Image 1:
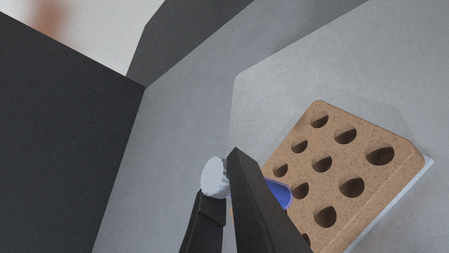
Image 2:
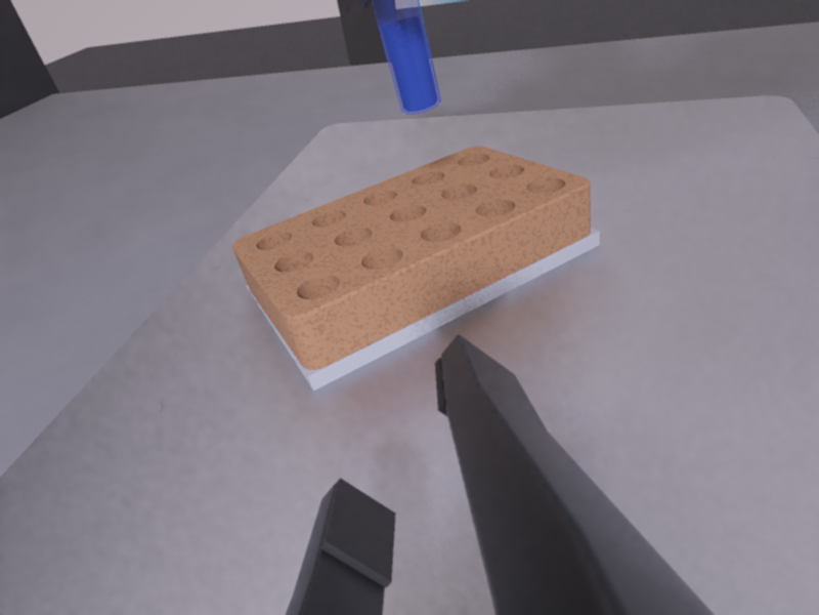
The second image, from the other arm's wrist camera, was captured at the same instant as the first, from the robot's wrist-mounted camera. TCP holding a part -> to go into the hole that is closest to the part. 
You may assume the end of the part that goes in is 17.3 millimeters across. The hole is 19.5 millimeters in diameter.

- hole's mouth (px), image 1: (324, 215)
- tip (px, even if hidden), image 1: (283, 196)
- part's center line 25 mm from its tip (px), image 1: (256, 189)
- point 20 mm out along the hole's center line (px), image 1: (311, 209)
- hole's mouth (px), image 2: (440, 232)
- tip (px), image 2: (421, 107)
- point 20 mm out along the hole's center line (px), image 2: (433, 192)
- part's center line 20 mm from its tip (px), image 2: (409, 57)
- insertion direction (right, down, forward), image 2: [0.19, 0.82, 0.55]
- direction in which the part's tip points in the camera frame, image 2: [0.26, 0.79, 0.56]
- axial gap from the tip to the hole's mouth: 57.9 mm
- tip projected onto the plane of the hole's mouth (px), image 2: (443, 230)
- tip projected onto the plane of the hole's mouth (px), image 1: (325, 213)
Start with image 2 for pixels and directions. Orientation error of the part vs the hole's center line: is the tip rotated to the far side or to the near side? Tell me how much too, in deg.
far side, 1°
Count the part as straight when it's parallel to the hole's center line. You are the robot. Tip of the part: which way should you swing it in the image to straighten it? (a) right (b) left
b
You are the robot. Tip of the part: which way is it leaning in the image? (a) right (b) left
a
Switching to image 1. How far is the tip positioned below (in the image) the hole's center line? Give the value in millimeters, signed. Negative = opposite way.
-1.3
